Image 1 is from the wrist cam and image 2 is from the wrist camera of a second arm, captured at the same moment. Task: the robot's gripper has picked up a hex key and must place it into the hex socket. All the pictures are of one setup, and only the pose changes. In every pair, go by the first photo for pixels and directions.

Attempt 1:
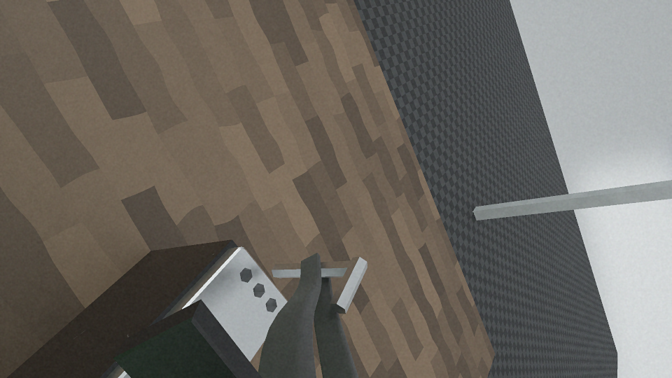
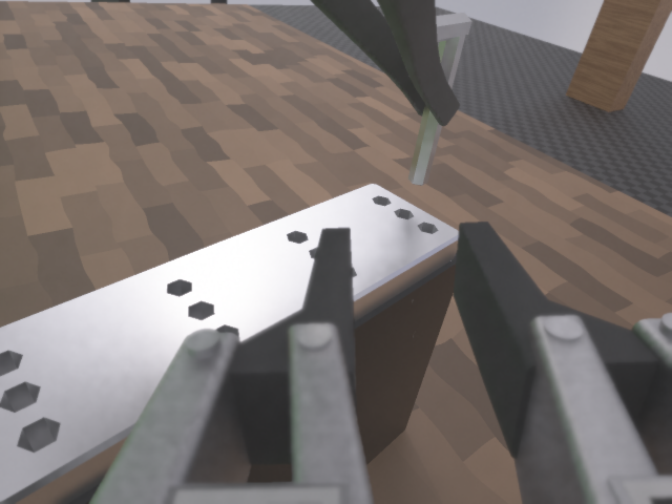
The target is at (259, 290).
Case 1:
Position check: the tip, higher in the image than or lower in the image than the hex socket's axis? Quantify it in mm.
higher, 11.0 mm
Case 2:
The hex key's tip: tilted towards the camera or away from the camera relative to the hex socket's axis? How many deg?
0°

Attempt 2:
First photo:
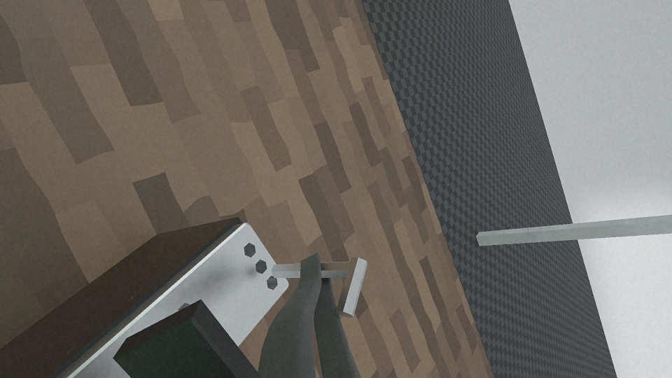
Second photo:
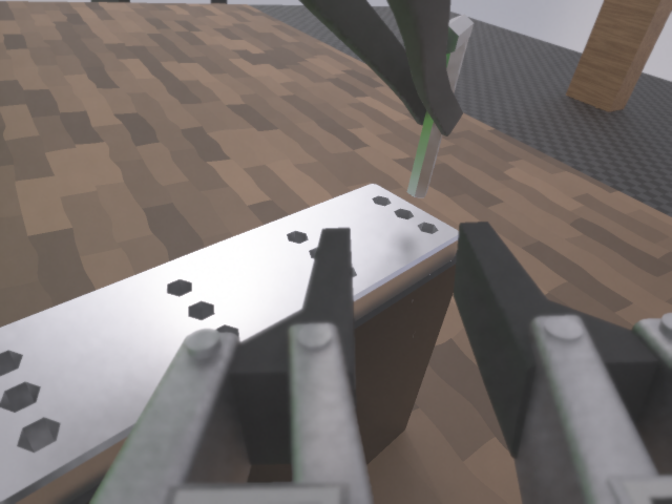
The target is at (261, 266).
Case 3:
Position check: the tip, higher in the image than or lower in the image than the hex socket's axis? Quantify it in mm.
lower, 2.8 mm
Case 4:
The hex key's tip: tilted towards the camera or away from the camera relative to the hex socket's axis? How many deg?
0°

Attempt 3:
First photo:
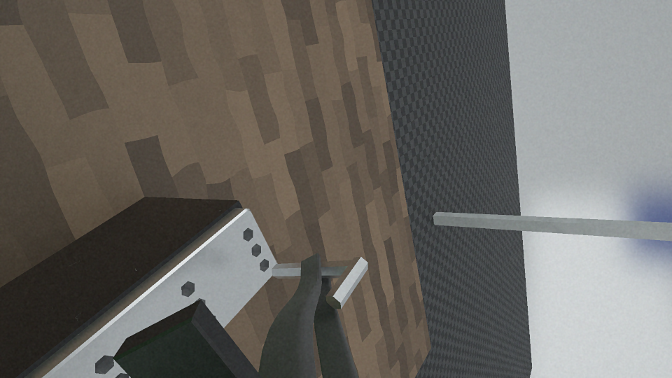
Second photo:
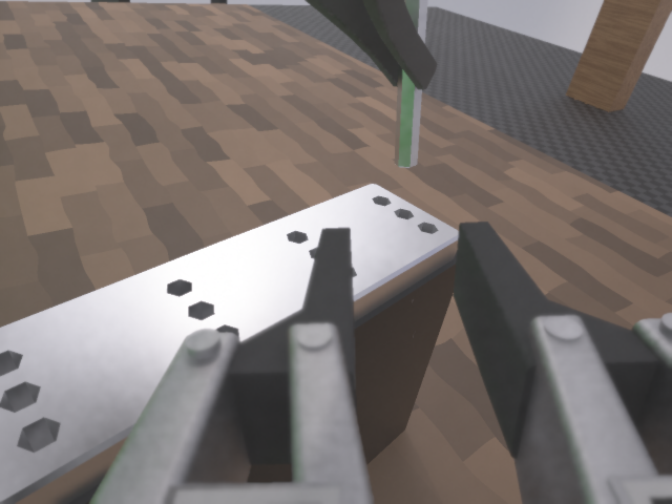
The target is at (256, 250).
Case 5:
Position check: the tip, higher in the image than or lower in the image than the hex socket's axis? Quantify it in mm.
lower, 10.2 mm
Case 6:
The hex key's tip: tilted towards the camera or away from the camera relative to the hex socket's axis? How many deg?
away, 8°

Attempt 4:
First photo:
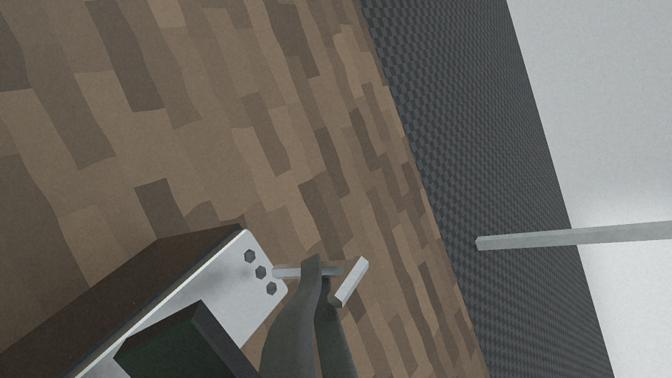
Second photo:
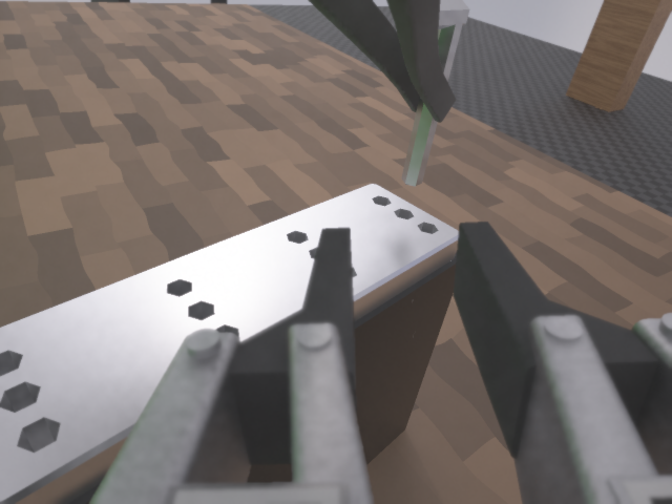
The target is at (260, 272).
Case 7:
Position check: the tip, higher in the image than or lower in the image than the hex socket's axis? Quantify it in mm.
0.0 mm
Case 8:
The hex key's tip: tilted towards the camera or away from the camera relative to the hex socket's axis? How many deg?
0°

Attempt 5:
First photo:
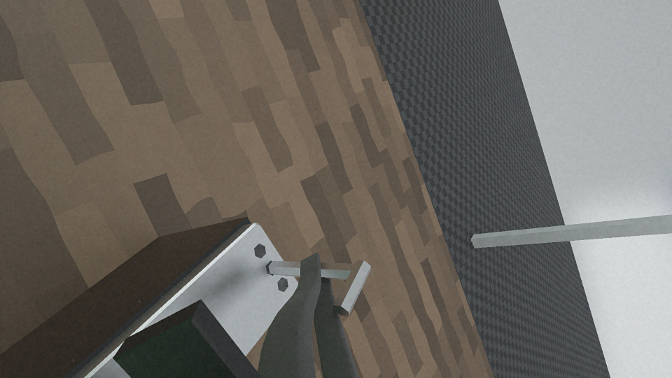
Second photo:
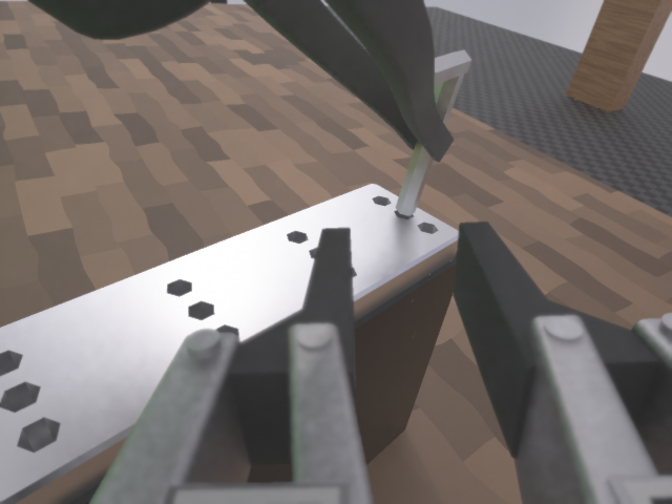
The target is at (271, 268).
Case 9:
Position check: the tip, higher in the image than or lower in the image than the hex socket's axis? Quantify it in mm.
higher, 0.1 mm
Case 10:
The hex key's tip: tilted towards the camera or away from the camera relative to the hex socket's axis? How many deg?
towards, 3°
